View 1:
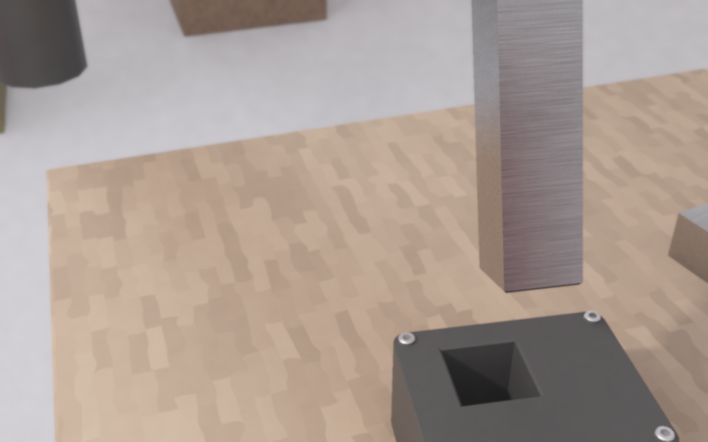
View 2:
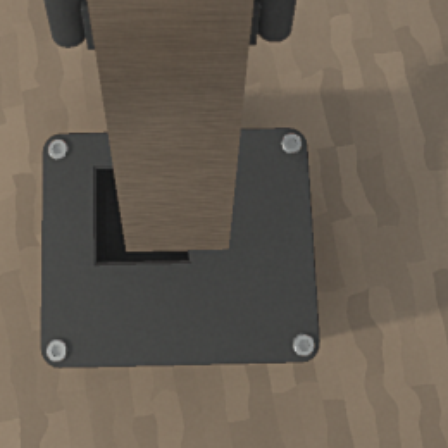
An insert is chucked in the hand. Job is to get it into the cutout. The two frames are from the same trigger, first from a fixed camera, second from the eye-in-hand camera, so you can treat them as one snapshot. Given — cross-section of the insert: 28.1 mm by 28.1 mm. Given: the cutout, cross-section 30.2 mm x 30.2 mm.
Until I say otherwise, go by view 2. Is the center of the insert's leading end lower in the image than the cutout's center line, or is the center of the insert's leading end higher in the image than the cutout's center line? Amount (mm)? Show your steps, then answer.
Tip at (176, 203), cutout at (142, 213)
Gap along the axis ≈ 42.7 mm
Pushed straight in, it lands at (176, 209)
Its miss has a component of 4.7 px up in the image
Scale that way ≈ 3.1 px/mm
Offset = 4.7 / 3.1 = 1.5 mm
Final answer: higher, 1.5 mm
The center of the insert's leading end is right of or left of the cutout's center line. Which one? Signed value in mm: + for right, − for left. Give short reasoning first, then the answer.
Tip at (176, 203), cutout at (142, 213)
Gap along the axis ≈ 42.7 mm
Pushed straight in, it lands at (176, 209)
Its miss has a component of 33.9 px right
Scale that way ≈ 3.03 px/mm
Offset = 33.9 / 3.03 = 11.2 mm
Final answer: 11.2
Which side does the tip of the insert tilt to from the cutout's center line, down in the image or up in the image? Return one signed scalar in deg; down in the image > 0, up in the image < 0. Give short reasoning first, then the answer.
Tip at (176, 203)
50 mm back along its center line: (173, 121)
If it were straight, that would be at (176, 194)
The difference has a component of 75.1 px up in the image
At about 4.27 px/mm, that's 75.1 / 4.27 = 17.6 mm
Its tail end leans asin(17.6 / 50) = 21° that way, so its tip points down in the image
Final answer: 21
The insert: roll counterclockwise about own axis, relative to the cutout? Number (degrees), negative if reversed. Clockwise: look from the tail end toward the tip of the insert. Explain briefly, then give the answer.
Across its tip, its midline runs from (130, 204) to (221, 202)
Matched to the cutout, that would run from (130, 204) to (221, 202)
So it's rolled about 0°
Final answer: 0
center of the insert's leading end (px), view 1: (529, 277)
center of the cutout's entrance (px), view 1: (489, 370)
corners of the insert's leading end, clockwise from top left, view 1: (483, 271), (550, 264), (578, 284), (506, 293)
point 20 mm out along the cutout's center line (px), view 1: (494, 331)
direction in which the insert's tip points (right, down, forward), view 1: [0.06, 0.97, 0.23]
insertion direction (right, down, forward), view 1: [0.00, 0.83, 0.56]
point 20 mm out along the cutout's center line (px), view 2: (139, 211)
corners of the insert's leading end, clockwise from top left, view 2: (130, 163), (219, 160), (224, 246), (130, 249)
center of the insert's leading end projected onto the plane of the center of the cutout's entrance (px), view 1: (516, 364)
